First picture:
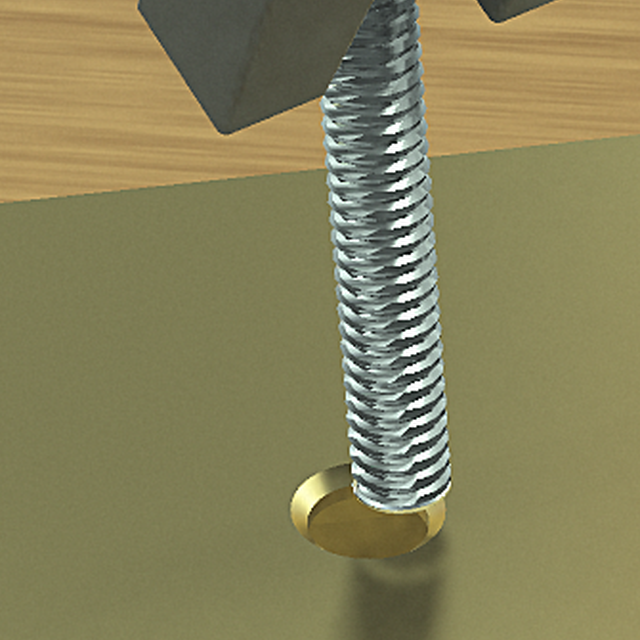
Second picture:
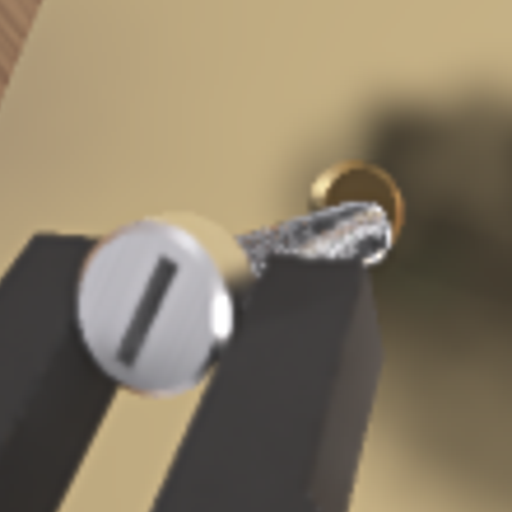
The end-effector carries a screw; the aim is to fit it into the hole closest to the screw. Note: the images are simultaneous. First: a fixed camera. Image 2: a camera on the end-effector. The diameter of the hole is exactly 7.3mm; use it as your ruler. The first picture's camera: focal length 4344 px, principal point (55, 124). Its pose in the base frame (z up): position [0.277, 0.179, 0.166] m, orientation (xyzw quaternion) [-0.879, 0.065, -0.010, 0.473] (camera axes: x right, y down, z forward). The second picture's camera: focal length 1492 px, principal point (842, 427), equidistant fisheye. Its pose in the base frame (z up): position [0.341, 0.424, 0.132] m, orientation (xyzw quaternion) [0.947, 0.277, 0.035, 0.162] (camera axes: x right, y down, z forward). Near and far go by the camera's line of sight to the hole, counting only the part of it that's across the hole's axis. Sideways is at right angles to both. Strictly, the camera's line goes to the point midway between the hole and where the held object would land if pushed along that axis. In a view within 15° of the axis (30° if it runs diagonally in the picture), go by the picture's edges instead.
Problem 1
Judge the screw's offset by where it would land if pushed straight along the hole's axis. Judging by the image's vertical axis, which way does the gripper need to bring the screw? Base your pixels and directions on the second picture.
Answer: Up
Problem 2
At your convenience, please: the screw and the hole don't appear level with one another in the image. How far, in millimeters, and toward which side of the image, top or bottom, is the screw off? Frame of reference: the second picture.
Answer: Toward the bottom, 2 mm
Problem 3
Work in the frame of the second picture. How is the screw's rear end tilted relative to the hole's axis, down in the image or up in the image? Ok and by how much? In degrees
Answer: 5° up
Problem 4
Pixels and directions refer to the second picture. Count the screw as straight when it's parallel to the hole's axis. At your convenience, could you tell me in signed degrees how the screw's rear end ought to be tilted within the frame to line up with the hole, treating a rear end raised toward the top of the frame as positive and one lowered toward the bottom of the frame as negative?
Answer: -5°
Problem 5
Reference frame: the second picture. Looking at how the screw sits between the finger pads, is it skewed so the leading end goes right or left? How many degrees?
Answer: 1° right
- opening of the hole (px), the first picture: (368, 509)
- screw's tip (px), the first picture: (402, 488)
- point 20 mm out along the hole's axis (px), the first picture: (366, 234)
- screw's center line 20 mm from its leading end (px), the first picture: (380, 197)
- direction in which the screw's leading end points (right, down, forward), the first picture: [0.10, 0.87, 0.49]
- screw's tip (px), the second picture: (362, 233)
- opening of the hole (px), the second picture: (356, 210)
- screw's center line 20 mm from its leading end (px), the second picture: (278, 263)
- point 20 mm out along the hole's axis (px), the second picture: (273, 259)
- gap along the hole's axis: 2 mm
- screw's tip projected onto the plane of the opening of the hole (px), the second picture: (369, 228)
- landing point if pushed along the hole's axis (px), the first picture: (402, 514)
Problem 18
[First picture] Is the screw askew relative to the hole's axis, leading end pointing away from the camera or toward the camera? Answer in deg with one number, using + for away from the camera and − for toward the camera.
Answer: -4
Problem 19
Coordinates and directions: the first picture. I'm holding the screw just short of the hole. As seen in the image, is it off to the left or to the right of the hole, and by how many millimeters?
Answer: To the right, 2 mm
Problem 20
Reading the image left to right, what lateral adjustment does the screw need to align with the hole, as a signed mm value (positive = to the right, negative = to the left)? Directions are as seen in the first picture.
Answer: -2 mm
